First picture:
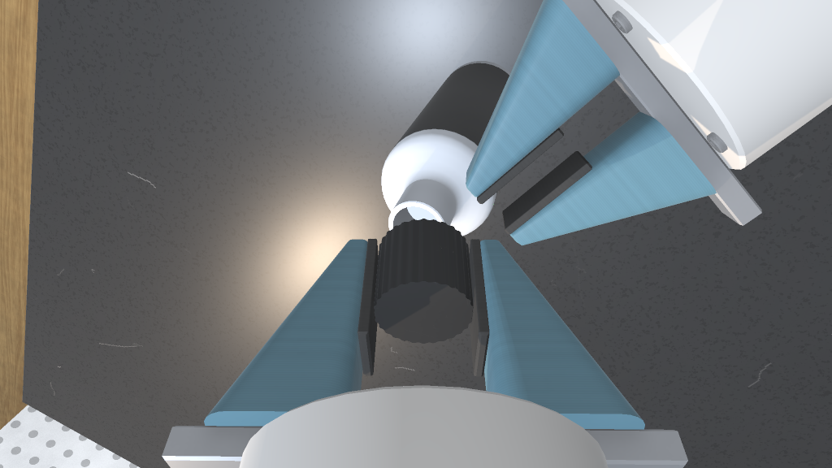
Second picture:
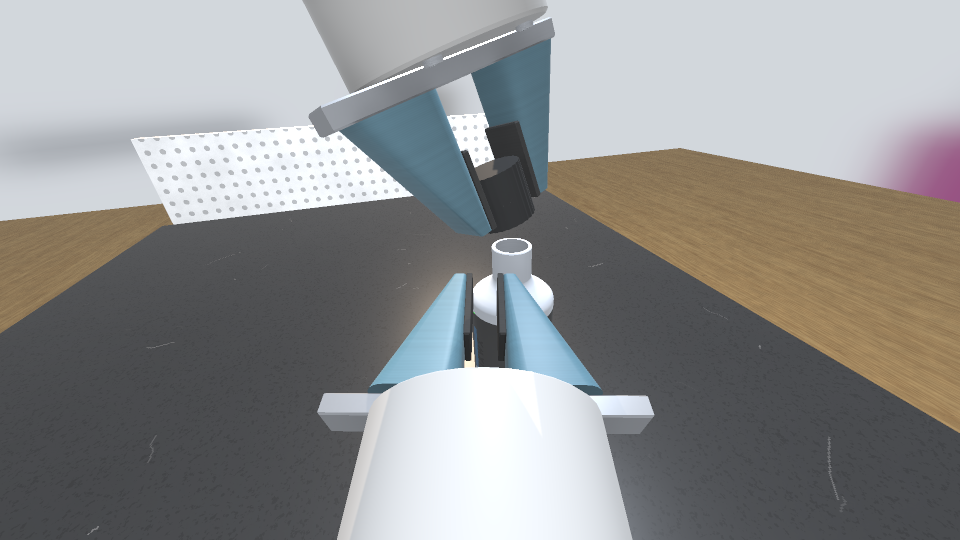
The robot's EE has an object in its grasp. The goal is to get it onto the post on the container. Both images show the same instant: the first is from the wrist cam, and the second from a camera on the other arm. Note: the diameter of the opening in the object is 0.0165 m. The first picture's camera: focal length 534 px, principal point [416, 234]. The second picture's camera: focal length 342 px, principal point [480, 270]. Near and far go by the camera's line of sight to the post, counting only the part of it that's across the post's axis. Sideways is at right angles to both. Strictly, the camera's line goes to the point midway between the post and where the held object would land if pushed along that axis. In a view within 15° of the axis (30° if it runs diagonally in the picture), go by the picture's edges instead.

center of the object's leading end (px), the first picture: [423, 252]
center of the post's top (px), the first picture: [416, 228]
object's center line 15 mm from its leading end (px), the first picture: [423, 300]
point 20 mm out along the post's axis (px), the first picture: [394, 270]
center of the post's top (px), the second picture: [511, 245]
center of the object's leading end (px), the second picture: [505, 218]
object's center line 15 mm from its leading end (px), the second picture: [492, 179]
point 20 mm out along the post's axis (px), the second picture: [511, 196]
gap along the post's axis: 14 mm
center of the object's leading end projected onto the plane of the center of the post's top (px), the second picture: [506, 251]
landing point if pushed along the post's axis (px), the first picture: [436, 224]
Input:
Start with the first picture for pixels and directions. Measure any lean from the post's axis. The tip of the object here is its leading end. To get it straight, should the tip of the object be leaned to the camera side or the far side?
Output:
Lean it 5.7° to the far side.
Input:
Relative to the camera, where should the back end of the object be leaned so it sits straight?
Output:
Toward the camera
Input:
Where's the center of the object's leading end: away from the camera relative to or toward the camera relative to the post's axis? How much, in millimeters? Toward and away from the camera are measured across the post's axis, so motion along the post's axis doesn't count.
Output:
toward, 4 mm
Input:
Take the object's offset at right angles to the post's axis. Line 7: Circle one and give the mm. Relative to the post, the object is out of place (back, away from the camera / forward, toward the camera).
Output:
Forward, toward the camera, 4 mm
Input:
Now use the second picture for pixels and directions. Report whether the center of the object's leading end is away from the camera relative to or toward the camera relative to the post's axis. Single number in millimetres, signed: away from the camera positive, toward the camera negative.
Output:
-5
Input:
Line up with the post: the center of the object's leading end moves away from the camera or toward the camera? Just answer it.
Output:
away
